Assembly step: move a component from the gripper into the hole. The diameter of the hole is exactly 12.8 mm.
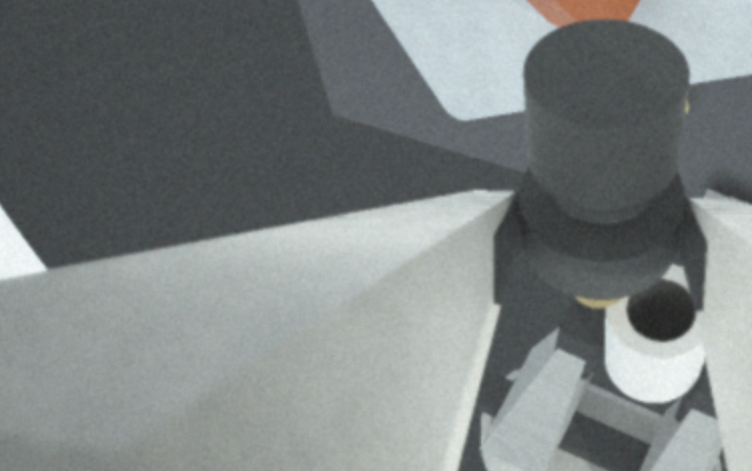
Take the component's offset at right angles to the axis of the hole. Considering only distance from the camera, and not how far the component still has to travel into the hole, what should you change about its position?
Move it closer to the camera
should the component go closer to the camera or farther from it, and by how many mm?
closer to the camera, 3.1 mm
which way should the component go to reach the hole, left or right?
right
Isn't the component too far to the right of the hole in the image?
No
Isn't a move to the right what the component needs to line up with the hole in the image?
Yes
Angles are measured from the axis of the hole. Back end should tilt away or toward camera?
toward
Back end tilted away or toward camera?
away
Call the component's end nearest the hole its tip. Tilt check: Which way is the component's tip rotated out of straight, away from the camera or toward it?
The tip is rotated 6° toward the camera.
